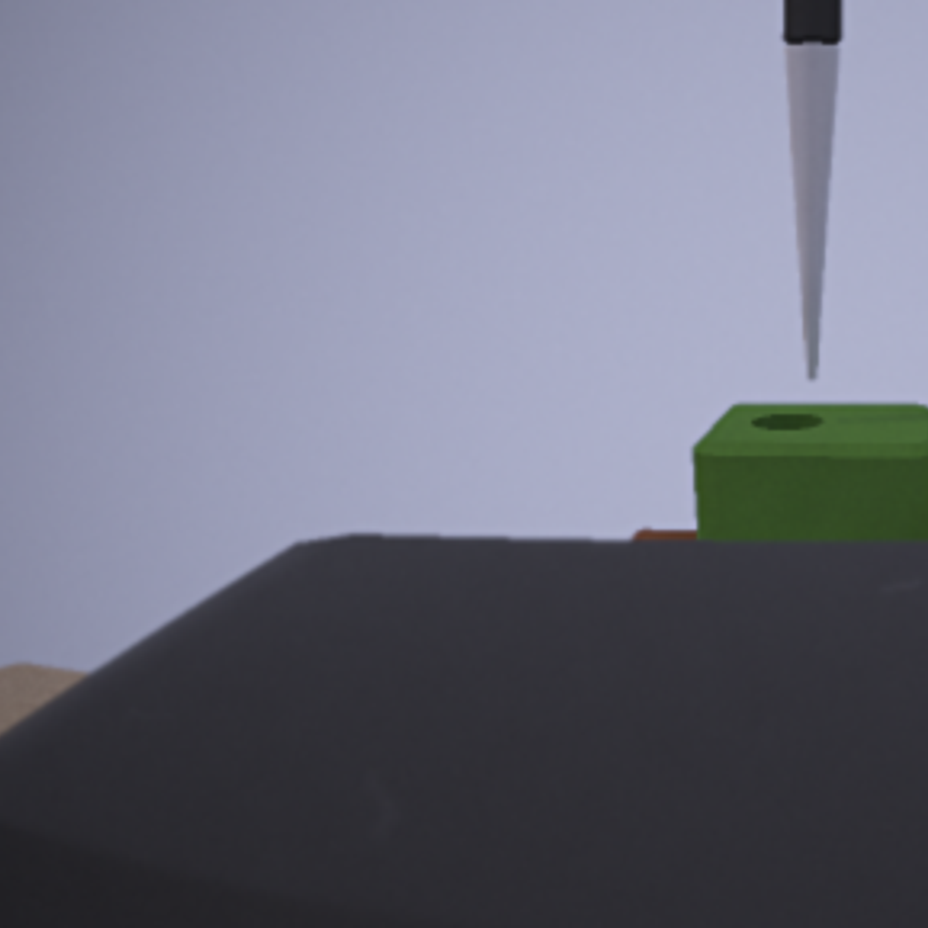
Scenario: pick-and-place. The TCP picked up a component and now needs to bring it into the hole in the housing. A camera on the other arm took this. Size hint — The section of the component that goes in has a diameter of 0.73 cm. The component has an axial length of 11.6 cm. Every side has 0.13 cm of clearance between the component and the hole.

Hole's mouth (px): x=787, y=421
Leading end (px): x=811, y=378
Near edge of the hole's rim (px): x=787, y=430
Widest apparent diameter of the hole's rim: 73 px
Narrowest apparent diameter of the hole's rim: 17 px
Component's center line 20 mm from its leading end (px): x=811, y=227
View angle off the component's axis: 78°
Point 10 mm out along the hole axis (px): x=786, y=347
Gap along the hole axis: 6 mm
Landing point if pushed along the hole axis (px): x=812, y=421
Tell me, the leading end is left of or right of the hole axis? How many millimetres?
3 mm right
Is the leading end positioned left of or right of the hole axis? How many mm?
3 mm right
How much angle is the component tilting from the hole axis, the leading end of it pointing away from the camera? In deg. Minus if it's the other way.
1
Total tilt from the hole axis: 1°
